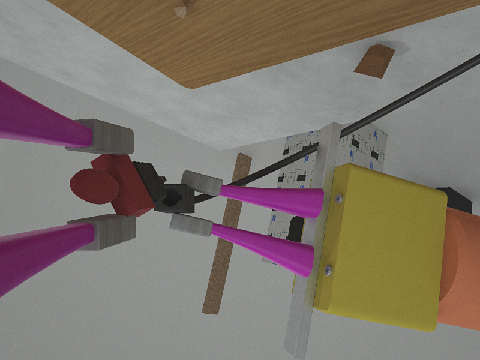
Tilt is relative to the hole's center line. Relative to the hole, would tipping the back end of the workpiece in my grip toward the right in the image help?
Yes
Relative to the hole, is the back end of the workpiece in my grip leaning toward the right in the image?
No
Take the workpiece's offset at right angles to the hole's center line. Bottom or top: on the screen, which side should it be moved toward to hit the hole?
bottom
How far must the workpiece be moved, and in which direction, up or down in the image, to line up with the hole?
3.0 mm down
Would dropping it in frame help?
Yes
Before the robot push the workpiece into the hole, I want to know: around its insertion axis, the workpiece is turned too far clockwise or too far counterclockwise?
Too far counterclockwise
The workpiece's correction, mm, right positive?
1.0 mm
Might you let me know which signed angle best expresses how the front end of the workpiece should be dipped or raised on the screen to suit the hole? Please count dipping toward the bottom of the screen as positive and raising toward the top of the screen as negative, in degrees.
+8°
